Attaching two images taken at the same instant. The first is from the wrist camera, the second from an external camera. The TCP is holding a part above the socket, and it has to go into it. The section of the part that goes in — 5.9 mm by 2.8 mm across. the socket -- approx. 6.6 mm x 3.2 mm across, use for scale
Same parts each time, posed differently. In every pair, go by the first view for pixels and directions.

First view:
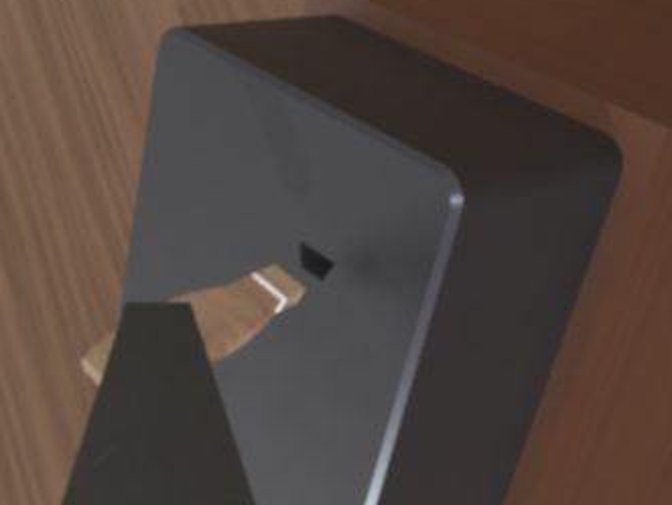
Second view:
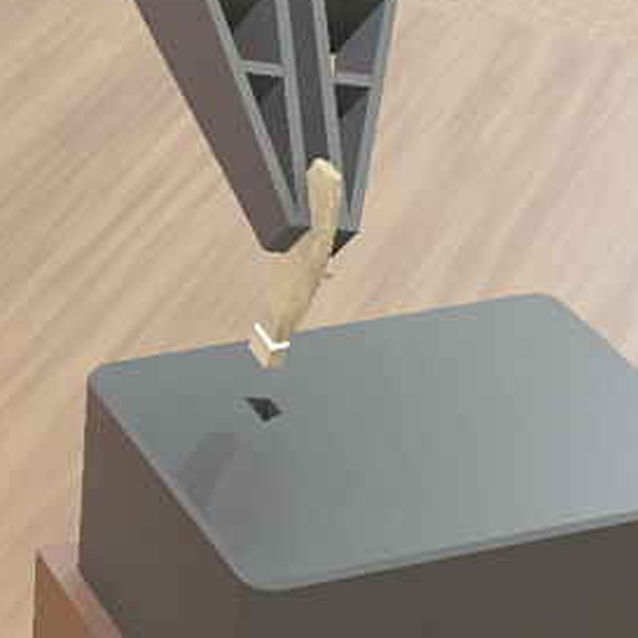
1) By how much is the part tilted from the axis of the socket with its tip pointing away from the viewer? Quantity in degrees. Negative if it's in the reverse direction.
-9

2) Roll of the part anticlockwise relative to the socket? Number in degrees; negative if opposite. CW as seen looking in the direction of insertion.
-4

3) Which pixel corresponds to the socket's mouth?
[314, 263]

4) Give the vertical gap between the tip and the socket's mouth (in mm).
6.0 mm

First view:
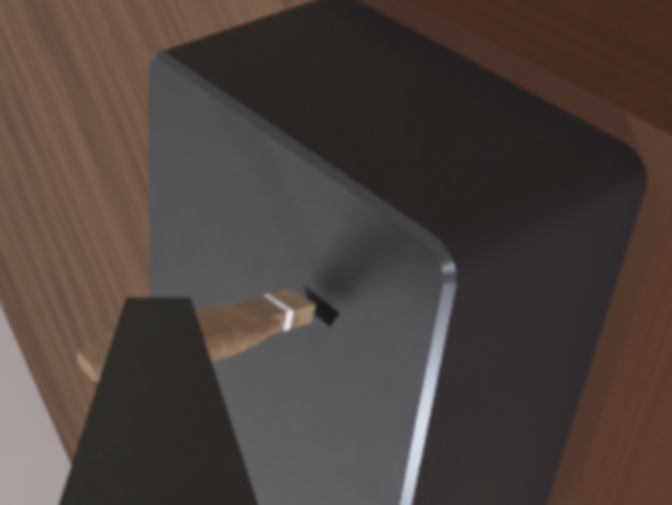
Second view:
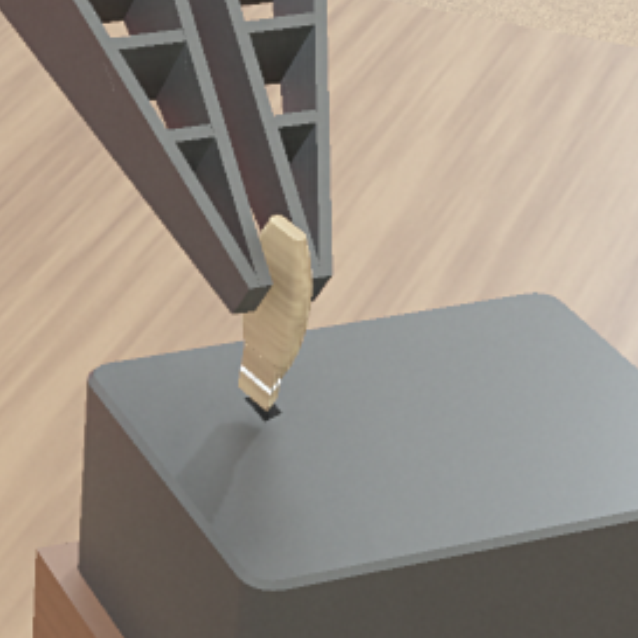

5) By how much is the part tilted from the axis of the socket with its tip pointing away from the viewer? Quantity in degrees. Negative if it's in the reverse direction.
-6

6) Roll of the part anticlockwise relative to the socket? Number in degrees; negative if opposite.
17

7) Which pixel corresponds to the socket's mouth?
[320, 308]

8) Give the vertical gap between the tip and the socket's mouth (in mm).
2.3 mm

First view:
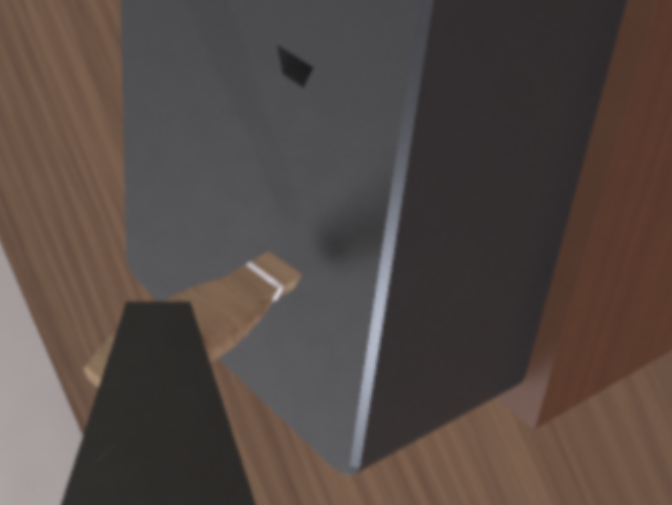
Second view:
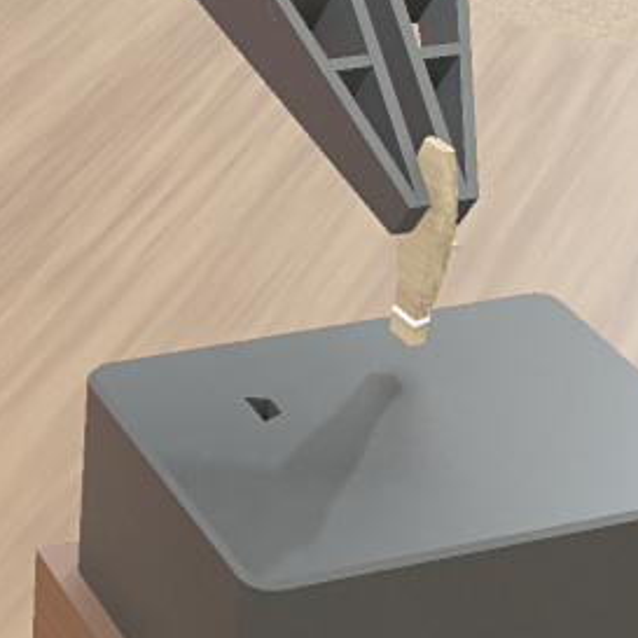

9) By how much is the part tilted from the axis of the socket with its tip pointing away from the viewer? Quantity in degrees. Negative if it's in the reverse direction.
0

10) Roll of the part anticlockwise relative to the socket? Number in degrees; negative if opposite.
0

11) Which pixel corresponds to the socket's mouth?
[293, 68]

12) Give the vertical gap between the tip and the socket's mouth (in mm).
3.5 mm

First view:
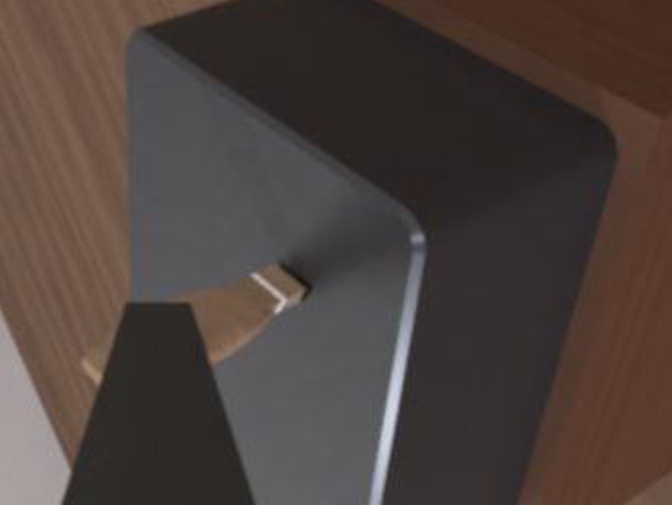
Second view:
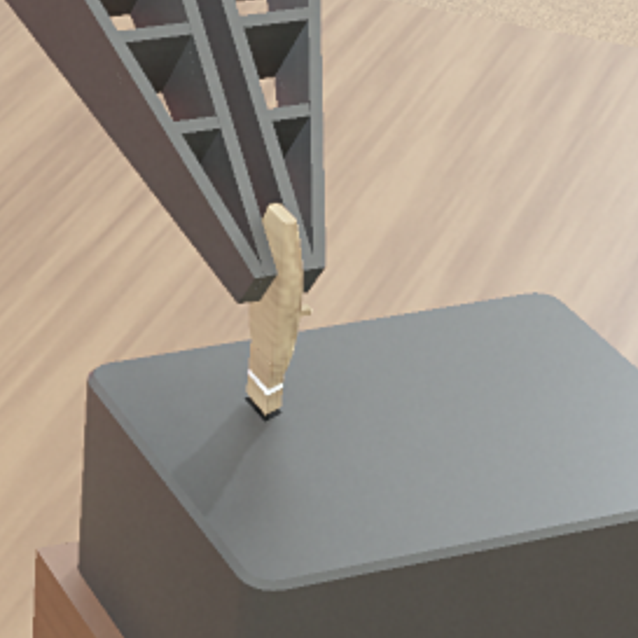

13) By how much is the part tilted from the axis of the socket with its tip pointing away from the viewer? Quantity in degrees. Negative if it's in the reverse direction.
0

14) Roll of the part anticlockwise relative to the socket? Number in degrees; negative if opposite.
0

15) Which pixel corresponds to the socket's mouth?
[295, 283]

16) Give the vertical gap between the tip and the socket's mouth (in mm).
0.8 mm
